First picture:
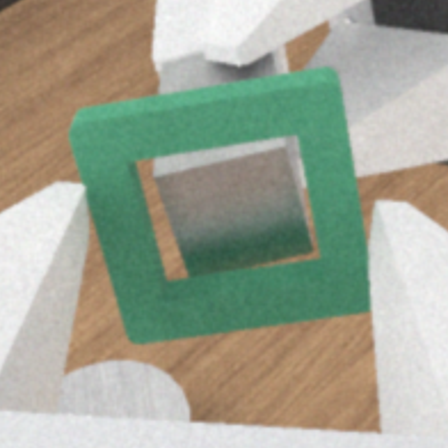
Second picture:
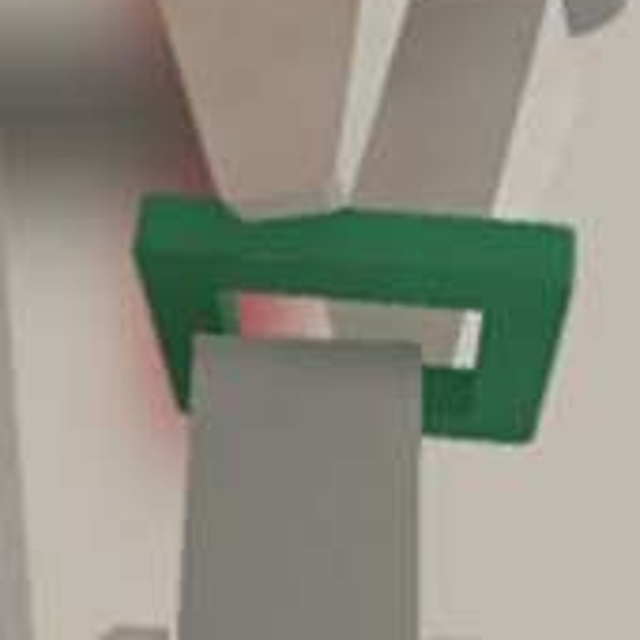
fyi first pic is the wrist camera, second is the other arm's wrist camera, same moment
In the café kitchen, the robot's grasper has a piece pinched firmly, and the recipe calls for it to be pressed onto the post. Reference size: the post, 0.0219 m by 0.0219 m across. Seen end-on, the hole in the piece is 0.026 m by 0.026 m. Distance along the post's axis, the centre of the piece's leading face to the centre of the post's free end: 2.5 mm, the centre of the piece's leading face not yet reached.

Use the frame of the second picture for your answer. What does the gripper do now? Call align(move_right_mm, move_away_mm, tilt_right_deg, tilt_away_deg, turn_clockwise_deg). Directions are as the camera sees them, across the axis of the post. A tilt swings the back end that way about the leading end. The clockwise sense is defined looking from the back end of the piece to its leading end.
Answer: align(-4.7, -0.2, -4, -2, -3)
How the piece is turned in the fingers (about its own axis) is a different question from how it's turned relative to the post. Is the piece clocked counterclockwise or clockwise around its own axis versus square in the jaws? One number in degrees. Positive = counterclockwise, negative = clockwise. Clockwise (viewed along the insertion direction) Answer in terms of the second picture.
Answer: 14
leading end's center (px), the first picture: (228, 202)
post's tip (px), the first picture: (235, 215)
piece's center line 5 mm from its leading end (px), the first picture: (227, 219)
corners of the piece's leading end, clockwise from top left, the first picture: (72, 108), (337, 63), (374, 288), (133, 323)
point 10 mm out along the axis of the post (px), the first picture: (238, 254)
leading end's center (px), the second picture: (352, 357)
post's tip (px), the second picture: (305, 378)
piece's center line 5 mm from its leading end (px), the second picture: (356, 314)
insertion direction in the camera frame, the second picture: [-0.03, 0.94, -0.34]
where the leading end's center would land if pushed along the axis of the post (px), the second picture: (351, 380)
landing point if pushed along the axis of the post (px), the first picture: (228, 193)
